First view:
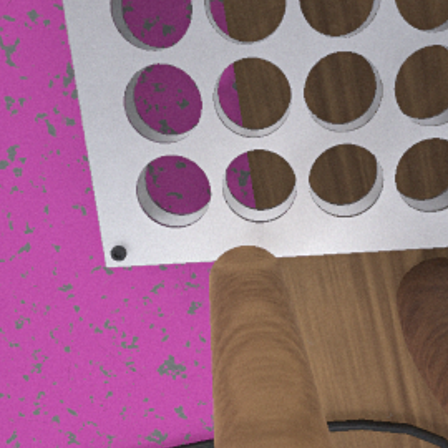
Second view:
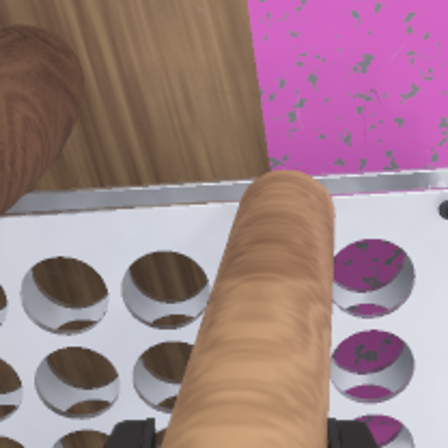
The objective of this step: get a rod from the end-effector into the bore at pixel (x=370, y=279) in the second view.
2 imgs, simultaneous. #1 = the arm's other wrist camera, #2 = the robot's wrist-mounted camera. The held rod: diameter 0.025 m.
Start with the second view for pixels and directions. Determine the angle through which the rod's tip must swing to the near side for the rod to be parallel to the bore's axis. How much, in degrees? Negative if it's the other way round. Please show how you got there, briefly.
Tip at (286, 215)
50 mm back along its center line: (271, 301)
If it were straight, that would be at (297, 311)
The difference has a component of 13.6 px to the near side
At about 4.3 px/mm, that's 13.6 / 4.3 = 3.2 mm
Its tail end leans asin(3.2 / 50) = 4° that way, so its tip points to the far side
Answer: +4
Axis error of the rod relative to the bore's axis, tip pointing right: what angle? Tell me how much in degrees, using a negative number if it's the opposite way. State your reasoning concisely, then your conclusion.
Tip at (286, 215)
50 mm back along its center line: (271, 301)
If it were straight, that would be at (297, 311)
The difference has a component of 23.3 px left
At about 4.85 px/mm, that's 23.3 / 4.85 = 4.8 mm
Its tail end leans asin(4.8 / 50) = 6° that way, so its tip points right
Answer: +6
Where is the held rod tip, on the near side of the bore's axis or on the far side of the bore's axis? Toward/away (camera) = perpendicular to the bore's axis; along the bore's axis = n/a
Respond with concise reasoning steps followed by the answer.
The second view: tip at (286, 215), bore at (370, 279)
The first view: tip at (246, 280), bore at (173, 192)
Let g be the gap along the axis, d the offset away from the second view's camera, and s the offset to the right in the second view
s ≈ -18.5 mm
In the second view it looks -21.1 mm out along the axis: 0.47 g + 0.88 d + 0.07 s = -21.1
In the first view it looks 12.9 mm out along the axis: 0.28 g - 0.68 d + 0.67 s = 12.9
Solving: g = 15.5 mm, d = -30.8 mm
Answer: near side
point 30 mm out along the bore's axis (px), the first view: (159, 217)
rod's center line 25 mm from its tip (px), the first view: (252, 313)
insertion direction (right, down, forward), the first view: [0.00, -0.36, 0.93]
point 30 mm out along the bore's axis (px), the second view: (385, 333)
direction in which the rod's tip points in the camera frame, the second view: [0.11, -0.32, 0.94]
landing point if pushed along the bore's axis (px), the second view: (284, 193)
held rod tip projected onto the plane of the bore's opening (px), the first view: (248, 264)
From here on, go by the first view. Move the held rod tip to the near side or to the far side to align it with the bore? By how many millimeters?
near side, 16.7 mm
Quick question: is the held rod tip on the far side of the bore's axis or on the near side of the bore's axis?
far side
